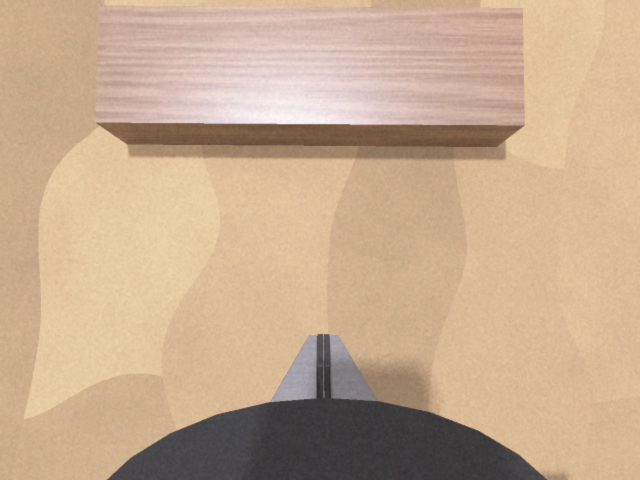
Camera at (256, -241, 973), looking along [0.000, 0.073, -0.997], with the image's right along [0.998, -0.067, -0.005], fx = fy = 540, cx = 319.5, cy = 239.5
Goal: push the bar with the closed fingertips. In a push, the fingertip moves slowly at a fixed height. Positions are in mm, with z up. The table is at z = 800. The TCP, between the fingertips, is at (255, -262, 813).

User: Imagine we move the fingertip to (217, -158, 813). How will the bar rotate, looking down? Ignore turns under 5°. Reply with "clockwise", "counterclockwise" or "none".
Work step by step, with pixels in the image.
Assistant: The push goes from (323, 349) to (177, 16).
In the image, it goes mostly up.
The center of mass is at (311, 80).
The push's line passes left of the center of mass.
Pushing up, left of the center of mass, turns it clockwise.
Answer: clockwise
